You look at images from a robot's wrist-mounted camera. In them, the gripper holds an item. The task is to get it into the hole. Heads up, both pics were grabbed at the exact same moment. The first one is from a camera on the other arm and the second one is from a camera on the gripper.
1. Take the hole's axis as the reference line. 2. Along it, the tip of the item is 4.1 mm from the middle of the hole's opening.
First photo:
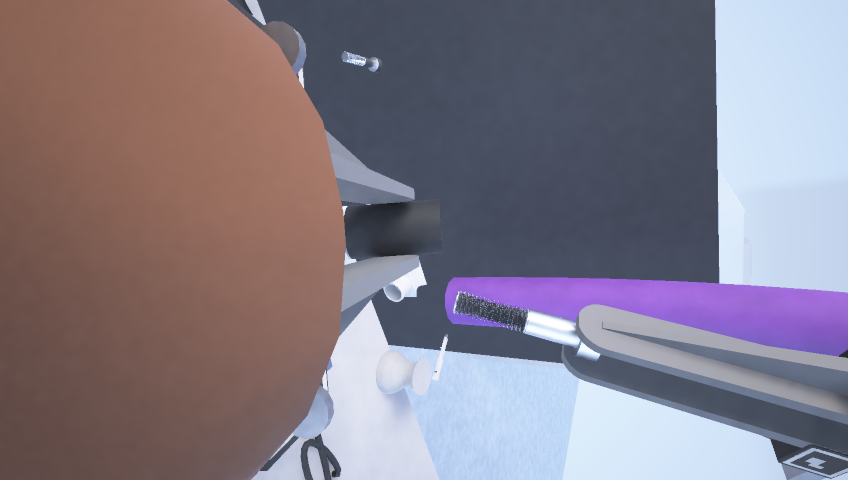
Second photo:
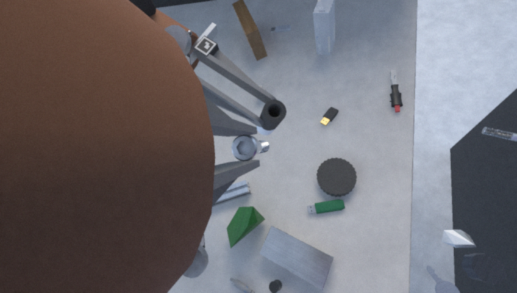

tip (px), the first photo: x=456, y=301
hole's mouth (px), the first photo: x=440, y=226
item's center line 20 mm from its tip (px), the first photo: x=504, y=315
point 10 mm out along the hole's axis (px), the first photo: x=467, y=224
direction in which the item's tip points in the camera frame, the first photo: [-0.95, -0.23, 0.21]
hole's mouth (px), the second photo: x=274, y=111
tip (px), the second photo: x=263, y=146
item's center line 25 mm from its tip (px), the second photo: x=256, y=147
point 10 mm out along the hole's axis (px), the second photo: x=276, y=107
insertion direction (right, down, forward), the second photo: [-0.11, 0.13, 0.99]
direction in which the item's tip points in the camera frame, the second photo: [0.21, 0.00, 0.98]
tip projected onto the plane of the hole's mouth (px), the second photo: x=263, y=147
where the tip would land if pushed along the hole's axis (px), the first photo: x=446, y=302
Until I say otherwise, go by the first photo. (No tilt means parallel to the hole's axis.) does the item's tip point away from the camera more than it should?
yes
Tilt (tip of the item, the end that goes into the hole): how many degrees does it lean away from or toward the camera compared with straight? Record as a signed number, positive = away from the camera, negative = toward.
9°
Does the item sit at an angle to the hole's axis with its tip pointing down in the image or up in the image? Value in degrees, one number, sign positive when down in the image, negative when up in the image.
-18
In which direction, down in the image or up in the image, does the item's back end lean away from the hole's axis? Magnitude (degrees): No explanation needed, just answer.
18° down
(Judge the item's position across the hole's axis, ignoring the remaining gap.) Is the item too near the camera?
No
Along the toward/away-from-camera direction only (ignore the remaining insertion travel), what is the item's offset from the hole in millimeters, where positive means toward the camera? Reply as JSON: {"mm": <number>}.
{"mm": -13.2}
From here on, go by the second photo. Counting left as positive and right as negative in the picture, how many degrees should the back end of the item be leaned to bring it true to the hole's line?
-18°
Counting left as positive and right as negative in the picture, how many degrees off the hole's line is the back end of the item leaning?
18°
